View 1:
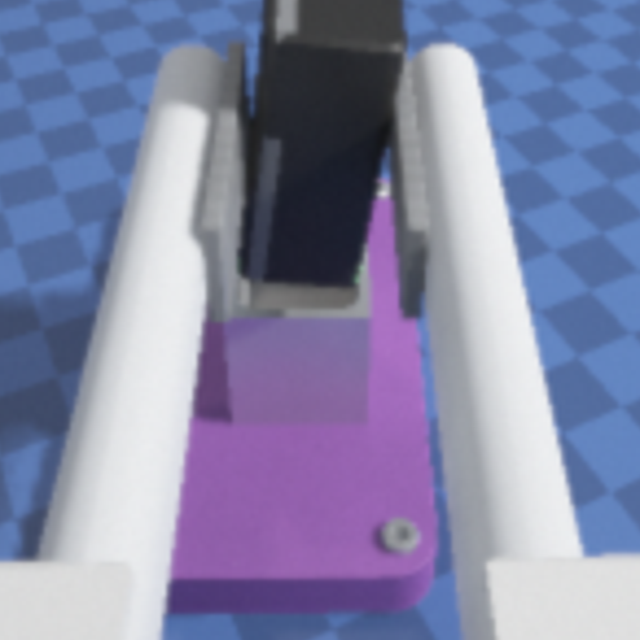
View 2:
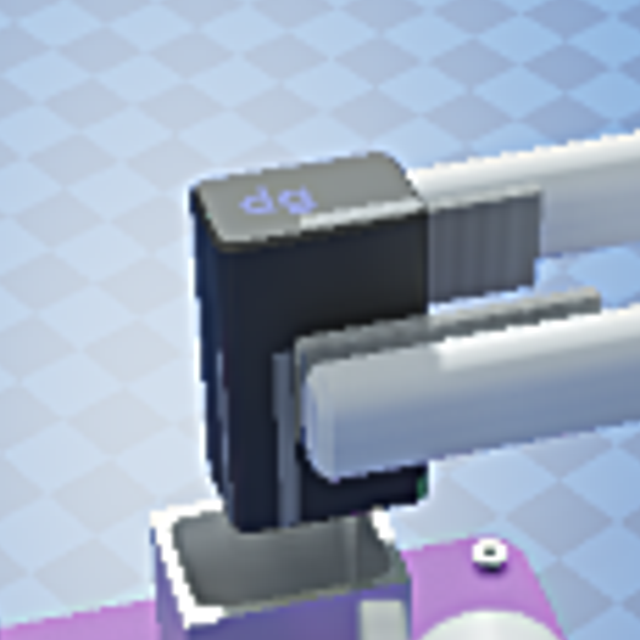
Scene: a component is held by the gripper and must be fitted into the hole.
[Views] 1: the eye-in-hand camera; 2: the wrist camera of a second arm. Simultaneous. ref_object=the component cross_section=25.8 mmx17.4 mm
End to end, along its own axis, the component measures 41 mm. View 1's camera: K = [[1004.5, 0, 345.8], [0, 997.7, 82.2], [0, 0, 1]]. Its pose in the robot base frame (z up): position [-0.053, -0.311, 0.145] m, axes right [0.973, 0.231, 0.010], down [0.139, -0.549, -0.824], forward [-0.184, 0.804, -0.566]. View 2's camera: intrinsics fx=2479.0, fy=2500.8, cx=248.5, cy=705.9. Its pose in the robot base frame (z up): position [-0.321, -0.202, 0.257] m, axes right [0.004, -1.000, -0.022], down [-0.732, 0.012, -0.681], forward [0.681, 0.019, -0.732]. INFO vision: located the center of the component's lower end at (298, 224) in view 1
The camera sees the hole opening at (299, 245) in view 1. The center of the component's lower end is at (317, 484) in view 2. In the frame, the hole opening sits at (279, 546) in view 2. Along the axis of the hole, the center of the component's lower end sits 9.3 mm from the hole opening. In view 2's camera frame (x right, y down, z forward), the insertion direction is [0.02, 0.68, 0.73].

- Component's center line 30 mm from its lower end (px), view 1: (324, 58)
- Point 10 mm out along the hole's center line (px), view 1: (298, 197)
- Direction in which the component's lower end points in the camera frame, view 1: [-0.14, 0.81, 0.57]
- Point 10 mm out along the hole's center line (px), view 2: (277, 488)
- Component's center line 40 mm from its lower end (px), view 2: (307, 202)
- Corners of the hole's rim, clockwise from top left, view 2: (163, 518), (358, 482), (397, 575), (195, 614)
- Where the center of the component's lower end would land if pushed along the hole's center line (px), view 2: (317, 538)
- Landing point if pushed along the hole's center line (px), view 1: (299, 269)
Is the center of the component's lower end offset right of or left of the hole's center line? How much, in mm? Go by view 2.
Right, 5.0 mm
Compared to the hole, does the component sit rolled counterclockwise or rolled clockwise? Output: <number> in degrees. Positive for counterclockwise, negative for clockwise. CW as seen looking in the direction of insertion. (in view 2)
0
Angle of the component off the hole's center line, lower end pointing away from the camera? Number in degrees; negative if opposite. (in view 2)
-7
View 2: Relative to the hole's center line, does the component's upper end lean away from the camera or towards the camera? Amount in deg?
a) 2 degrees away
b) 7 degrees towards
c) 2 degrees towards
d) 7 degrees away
d
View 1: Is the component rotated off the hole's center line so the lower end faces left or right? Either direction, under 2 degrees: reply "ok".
Left
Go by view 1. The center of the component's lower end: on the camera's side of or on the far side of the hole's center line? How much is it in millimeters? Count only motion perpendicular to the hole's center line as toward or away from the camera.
Camera's side, 5.2 mm
